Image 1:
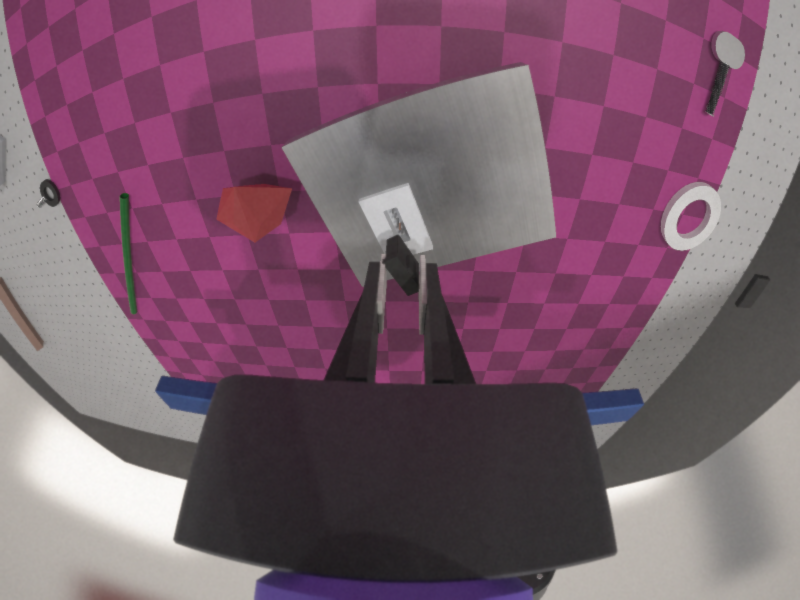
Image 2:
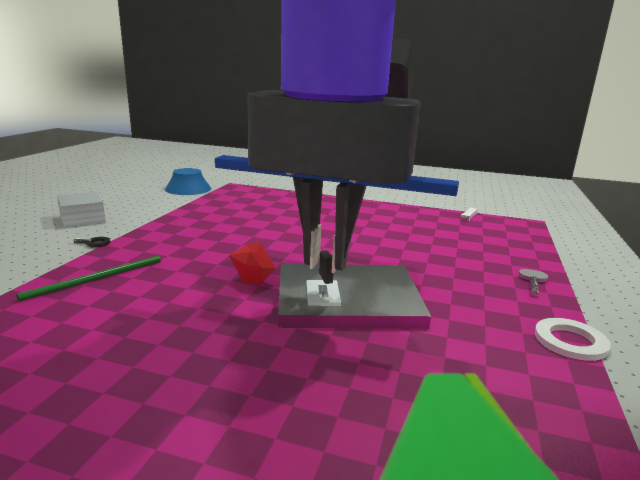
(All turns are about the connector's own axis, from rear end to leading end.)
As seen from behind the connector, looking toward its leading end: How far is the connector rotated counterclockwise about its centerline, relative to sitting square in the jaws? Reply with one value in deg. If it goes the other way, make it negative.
+31
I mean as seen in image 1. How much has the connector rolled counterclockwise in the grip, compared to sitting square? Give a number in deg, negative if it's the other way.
+31
